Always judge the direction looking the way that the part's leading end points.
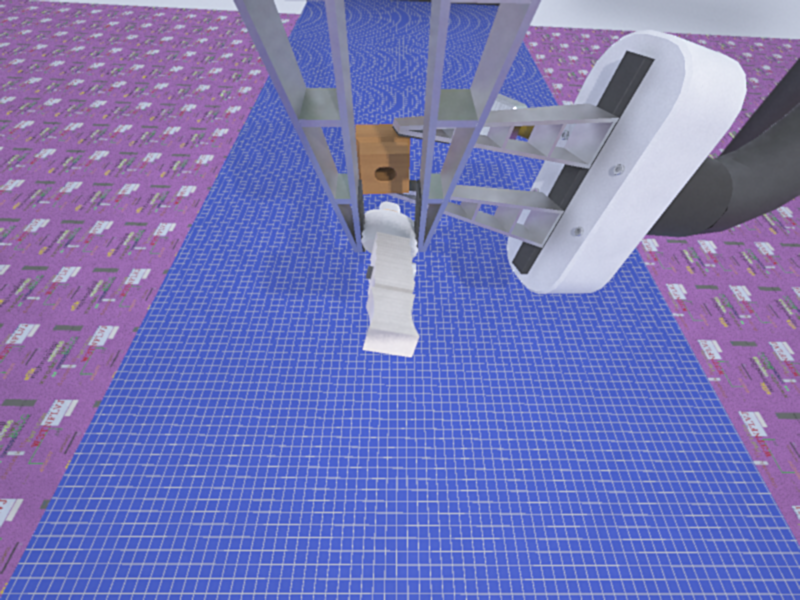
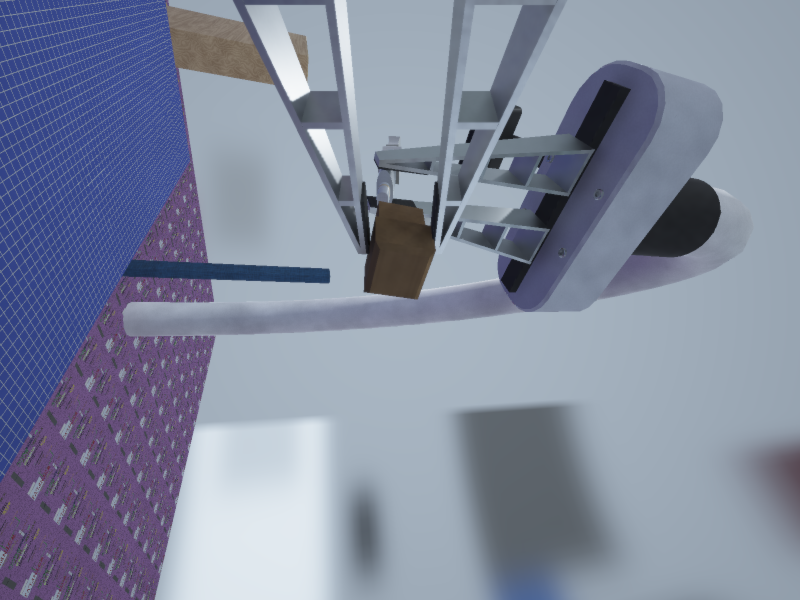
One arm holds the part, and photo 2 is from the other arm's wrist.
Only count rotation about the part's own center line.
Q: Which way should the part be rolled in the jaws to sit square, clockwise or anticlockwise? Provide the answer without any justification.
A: Anticlockwise

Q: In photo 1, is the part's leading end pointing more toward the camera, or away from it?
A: Away
